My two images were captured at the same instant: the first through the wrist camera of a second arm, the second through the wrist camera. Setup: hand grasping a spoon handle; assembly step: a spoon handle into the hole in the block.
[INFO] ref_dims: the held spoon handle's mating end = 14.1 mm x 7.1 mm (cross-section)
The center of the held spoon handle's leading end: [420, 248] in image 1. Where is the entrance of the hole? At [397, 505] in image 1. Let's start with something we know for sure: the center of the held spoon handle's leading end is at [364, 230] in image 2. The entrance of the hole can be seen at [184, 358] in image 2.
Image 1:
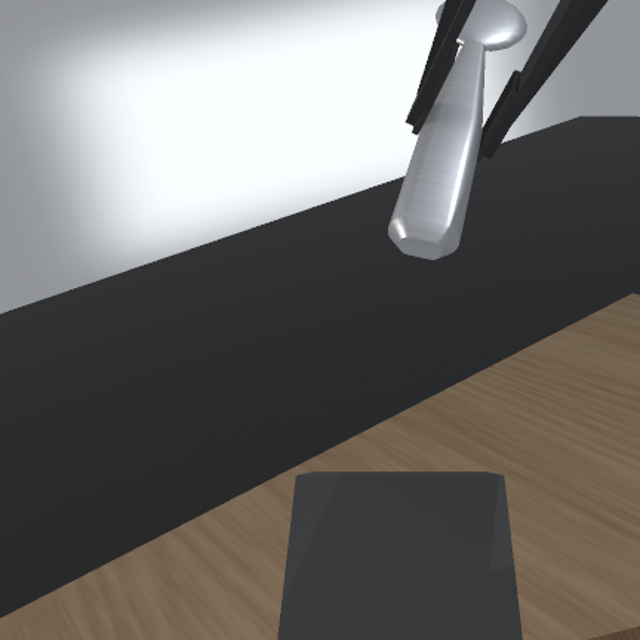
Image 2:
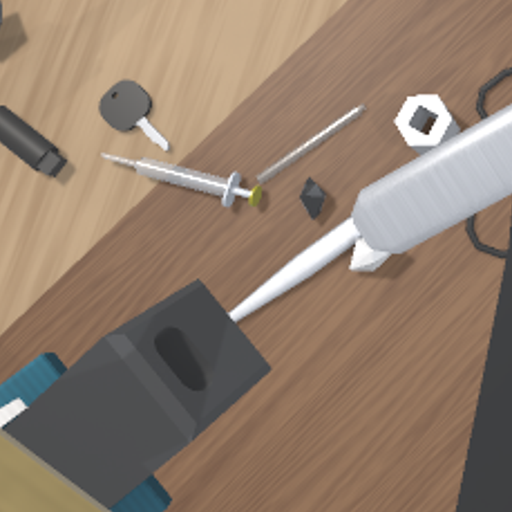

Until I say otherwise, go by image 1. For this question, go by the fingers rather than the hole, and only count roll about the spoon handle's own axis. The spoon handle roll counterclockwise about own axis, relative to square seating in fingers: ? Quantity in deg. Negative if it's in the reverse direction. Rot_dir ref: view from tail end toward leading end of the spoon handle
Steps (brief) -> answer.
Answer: Across its leading end, its midline runs from [398, 243] to [442, 253]
Square in the fingers, that would run from [399, 239] to [440, 257]
So it's rolled about 14° clockwise
Answer: -14

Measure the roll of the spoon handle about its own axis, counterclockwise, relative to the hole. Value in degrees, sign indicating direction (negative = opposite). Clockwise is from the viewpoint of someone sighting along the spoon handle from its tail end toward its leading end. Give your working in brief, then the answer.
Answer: Across its leading end, its midline runs from [398, 243] to [442, 253]
Matched to the hole, that would run from [398, 245] to [442, 250]
So it's rolled about 8° counterclockwise
Answer: 8

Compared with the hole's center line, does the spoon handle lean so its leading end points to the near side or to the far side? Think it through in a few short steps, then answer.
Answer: Leading end at [420, 248]
50 mm back along its center line: [453, 125]
If it were straight, that would be at [416, 111]
The difference has a component of 11.8 px to the far side
At about 3.6 px/mm, that's 11.8 / 3.6 = 3.3 mm
Its tail end leans asin(3.3 / 50) = 4° that way, so its leading end points to the near side
Answer: near side

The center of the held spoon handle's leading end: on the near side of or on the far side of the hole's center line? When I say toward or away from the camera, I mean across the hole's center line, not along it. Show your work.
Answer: Image 1: leading end at [420, 248], hole at [397, 505]
Image 2: leading end at [364, 230], hole at [184, 358]
Let g be the gap along the axis, d the offset away from image 1's camera, and s the offset to the right in image 1
s ≈ 4.2 mm
In image 1 it looks 46.0 mm out along the axis: 0.83 g - 0.55 d + 0.01 s = 46.0
In image 2 it looks 36.7 mm out along the axis: 0.7 g + 0.71 d - 0.06 s = 36.7
Solving: g = 54.4 mm, d = -1.5 mm
Answer: near side

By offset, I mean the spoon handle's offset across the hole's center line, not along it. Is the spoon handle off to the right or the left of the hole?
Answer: It's off to the right.

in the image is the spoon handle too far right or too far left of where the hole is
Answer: too far right

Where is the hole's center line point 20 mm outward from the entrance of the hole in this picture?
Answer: [397, 394]

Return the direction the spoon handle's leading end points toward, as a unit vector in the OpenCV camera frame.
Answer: [-0.18, 0.53, -0.83]

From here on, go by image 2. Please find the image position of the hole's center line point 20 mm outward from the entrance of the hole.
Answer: [243, 307]

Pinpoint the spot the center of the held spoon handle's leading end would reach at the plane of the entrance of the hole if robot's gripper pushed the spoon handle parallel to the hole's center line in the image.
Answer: [192, 377]

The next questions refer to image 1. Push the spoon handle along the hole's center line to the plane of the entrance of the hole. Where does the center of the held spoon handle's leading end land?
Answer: [427, 498]
